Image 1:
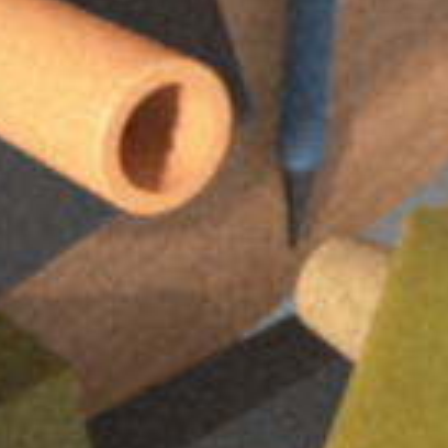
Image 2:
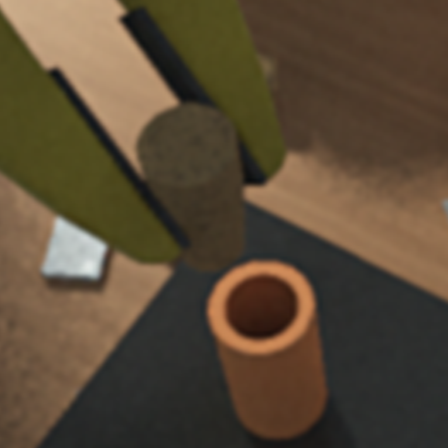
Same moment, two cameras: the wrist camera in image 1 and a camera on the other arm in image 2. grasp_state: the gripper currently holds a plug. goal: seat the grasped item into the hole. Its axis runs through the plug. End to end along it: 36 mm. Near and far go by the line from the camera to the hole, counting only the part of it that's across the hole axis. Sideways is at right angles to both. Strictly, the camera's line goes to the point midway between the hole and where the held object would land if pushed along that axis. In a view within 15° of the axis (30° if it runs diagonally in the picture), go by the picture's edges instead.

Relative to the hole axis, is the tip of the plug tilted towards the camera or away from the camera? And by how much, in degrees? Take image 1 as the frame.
0.4° towards

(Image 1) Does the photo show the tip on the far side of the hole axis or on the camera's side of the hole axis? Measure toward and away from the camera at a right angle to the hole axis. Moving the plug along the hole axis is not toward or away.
Far side

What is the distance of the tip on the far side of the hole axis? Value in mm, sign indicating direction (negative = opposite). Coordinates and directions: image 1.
4.1

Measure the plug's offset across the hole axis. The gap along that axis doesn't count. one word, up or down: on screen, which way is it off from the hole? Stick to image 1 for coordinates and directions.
down

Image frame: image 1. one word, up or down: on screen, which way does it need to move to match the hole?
up

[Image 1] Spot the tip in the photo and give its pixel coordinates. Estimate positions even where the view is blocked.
(333, 280)

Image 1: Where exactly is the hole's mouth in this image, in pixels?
(167, 138)

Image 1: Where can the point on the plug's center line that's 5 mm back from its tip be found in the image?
(360, 295)

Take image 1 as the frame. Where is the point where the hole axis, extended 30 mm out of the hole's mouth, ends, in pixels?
(305, 209)

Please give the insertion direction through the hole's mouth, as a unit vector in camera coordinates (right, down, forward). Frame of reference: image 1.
[-0.74, -0.30, 0.60]

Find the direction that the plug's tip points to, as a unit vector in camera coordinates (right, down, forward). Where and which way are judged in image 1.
[-0.75, -0.30, 0.59]

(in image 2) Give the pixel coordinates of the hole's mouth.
(261, 306)

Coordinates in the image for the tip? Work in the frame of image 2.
(211, 243)

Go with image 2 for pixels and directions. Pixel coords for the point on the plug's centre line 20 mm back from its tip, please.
(198, 191)

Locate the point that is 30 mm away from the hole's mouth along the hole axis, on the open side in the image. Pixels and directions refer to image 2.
(247, 241)

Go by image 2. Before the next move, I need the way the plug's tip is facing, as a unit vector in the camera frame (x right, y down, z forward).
[-0.02, 0.56, 0.83]

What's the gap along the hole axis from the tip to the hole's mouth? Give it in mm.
36.5 mm

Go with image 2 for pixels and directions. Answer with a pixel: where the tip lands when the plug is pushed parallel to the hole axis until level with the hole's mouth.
(232, 323)

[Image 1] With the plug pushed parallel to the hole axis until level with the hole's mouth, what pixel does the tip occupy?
(164, 186)

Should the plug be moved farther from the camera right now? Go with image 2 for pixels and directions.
Yes

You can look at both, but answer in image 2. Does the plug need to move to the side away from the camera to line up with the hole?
Yes
